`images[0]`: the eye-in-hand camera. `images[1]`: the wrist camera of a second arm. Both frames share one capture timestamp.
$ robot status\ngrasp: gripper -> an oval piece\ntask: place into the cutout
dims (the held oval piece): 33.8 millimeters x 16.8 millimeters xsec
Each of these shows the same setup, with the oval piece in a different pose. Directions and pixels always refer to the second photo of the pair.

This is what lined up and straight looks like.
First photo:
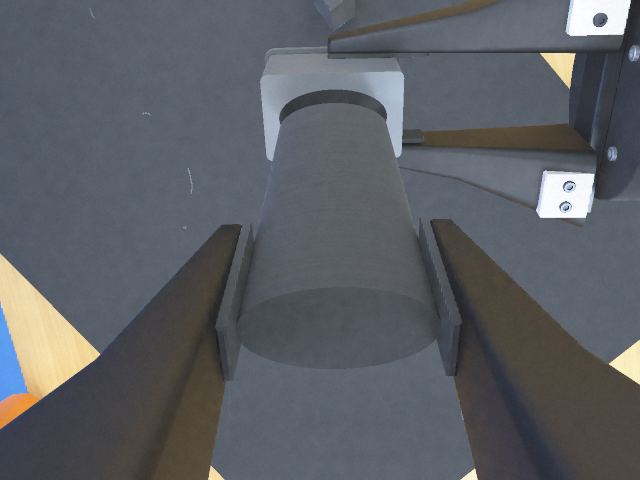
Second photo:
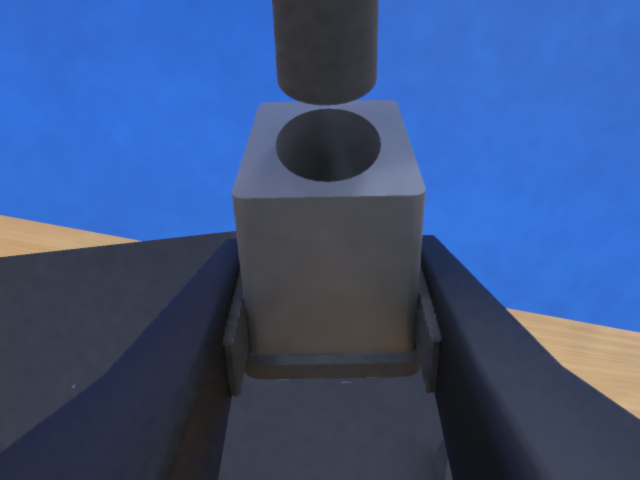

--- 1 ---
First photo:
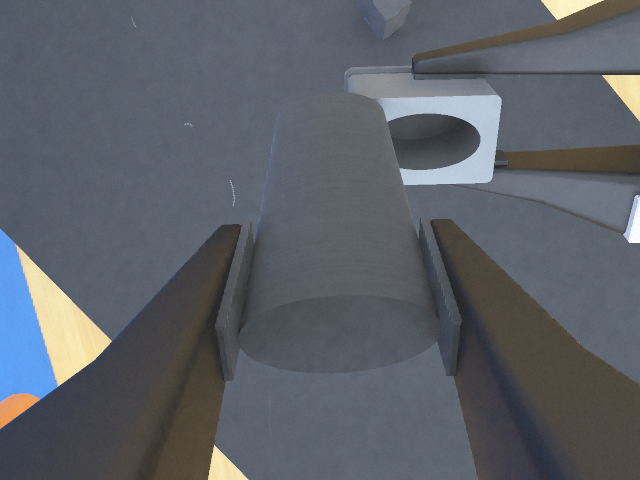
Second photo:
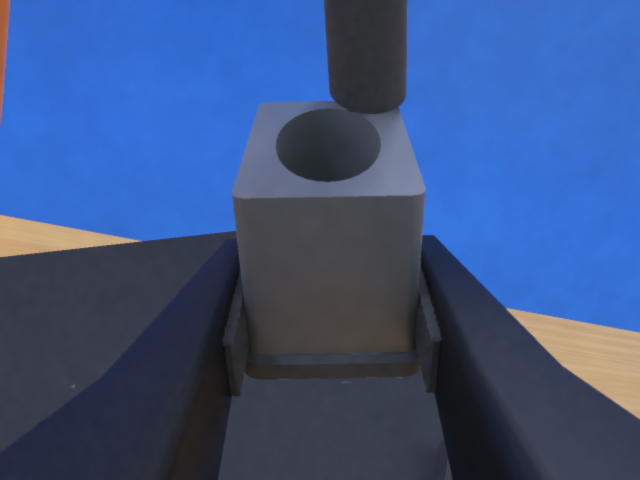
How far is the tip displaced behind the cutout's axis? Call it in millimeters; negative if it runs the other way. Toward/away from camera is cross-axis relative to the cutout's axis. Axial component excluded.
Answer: 29.9

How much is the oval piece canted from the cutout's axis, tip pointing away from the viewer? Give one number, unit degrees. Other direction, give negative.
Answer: 1

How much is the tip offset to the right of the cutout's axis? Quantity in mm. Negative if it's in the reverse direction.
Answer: 7.7

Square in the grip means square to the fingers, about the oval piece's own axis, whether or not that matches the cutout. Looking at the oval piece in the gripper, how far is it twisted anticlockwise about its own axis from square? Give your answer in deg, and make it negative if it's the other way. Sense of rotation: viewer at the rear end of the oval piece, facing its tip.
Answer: 3
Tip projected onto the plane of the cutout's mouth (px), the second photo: (366, 91)

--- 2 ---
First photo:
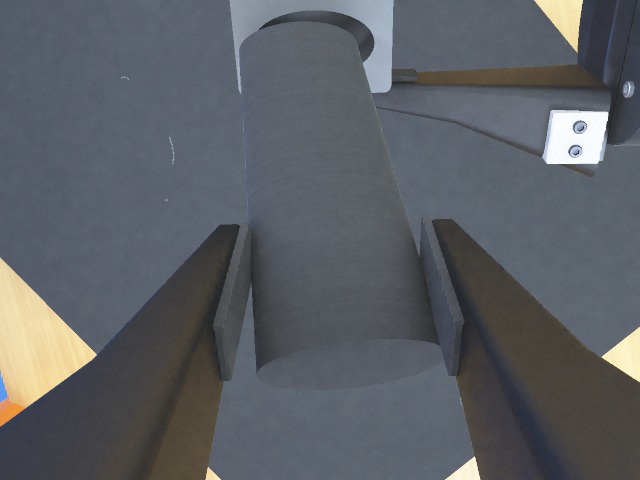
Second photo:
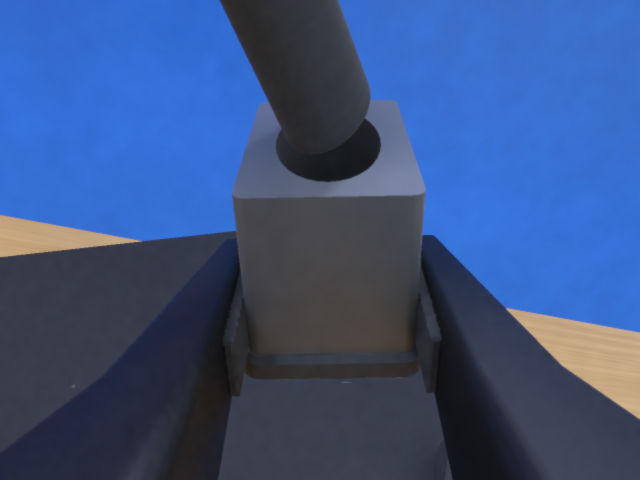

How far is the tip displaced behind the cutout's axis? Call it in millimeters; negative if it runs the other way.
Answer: 4.1

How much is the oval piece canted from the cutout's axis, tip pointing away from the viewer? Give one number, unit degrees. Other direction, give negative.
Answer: 7

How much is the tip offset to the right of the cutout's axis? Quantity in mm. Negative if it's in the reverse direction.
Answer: -0.2

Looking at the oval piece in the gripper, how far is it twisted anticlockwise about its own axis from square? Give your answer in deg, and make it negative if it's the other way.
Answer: -2
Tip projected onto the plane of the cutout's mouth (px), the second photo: (327, 132)

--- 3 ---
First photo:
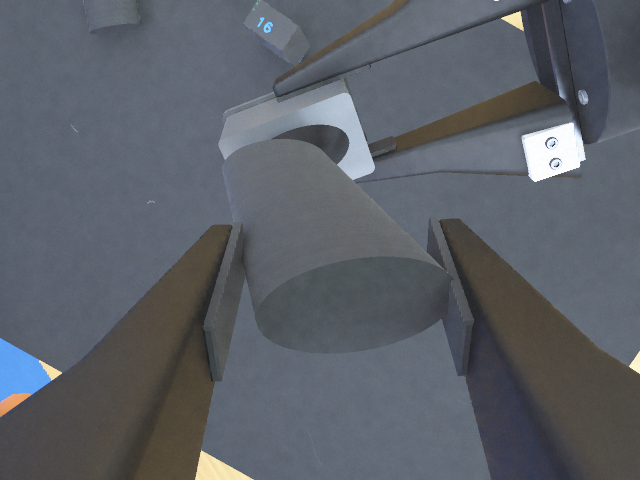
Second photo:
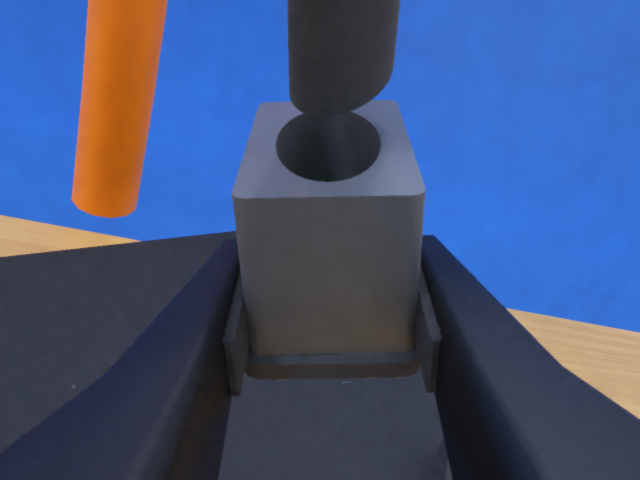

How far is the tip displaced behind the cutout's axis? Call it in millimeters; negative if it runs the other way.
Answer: 6.8

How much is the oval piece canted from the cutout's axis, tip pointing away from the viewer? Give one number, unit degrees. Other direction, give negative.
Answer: 10

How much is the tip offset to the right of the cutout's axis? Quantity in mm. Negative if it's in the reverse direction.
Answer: 3.0

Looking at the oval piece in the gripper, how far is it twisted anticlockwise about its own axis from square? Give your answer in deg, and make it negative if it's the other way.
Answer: 1
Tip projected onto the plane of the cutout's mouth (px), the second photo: (344, 126)

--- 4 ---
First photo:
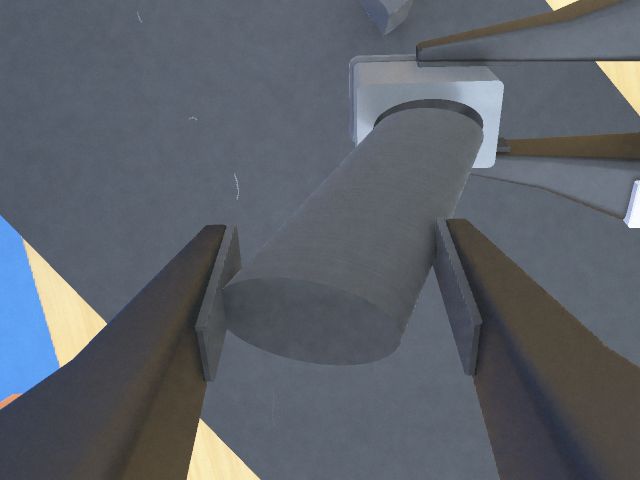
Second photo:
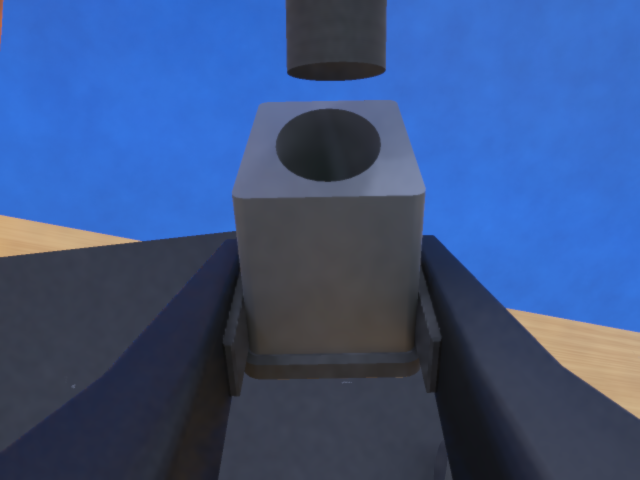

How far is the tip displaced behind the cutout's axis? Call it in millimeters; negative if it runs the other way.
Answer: 2.0

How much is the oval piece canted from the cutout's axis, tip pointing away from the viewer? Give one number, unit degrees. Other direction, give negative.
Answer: -20

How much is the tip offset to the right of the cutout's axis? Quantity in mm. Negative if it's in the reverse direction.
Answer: 1.5

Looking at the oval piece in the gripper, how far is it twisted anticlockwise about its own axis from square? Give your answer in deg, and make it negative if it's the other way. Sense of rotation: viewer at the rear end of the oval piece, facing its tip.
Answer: 3
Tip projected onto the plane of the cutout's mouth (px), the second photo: (336, 135)

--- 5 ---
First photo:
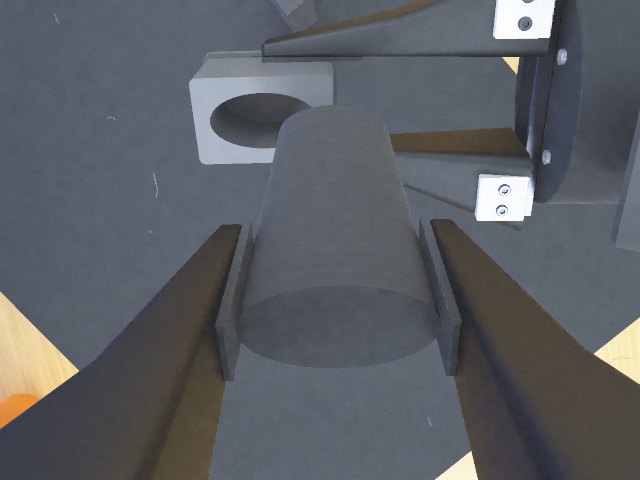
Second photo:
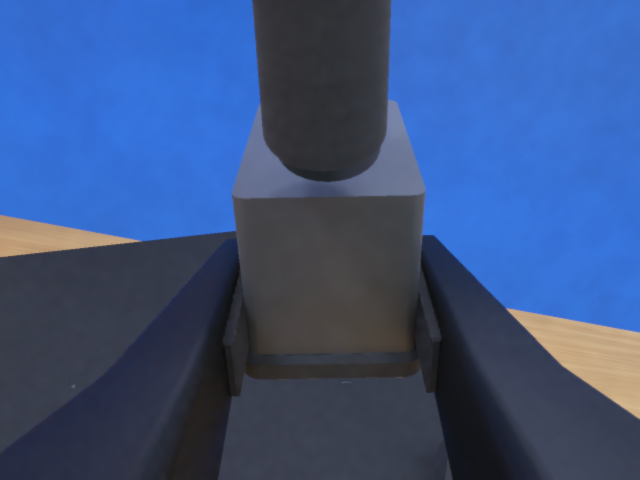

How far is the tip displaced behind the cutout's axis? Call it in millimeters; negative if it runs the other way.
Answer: -22.9

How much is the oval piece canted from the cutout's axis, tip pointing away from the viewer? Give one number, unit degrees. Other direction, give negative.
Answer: 0

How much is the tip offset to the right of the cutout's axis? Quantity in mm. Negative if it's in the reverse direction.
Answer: -0.5

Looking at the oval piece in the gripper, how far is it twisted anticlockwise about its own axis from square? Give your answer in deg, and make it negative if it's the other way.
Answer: 0
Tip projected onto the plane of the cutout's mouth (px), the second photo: (326, 196)
